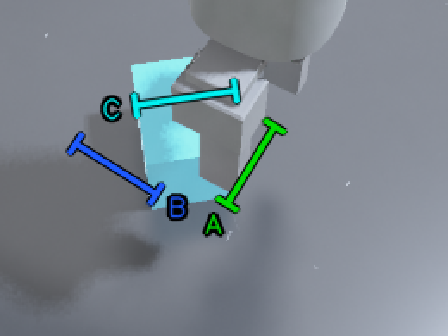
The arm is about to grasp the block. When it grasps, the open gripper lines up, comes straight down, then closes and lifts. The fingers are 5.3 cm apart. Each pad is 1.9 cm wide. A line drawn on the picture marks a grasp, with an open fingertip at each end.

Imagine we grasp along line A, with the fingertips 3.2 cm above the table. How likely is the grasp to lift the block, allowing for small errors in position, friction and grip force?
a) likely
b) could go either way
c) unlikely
c
